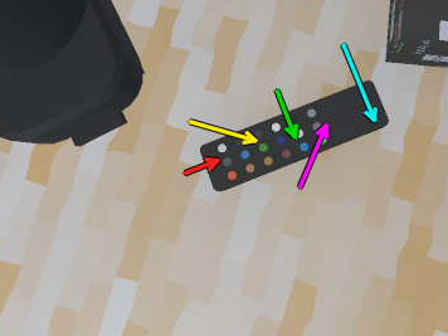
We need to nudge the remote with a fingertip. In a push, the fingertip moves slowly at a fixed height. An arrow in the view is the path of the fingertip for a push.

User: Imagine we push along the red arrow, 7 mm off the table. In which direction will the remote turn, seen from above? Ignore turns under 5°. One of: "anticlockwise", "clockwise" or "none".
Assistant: none
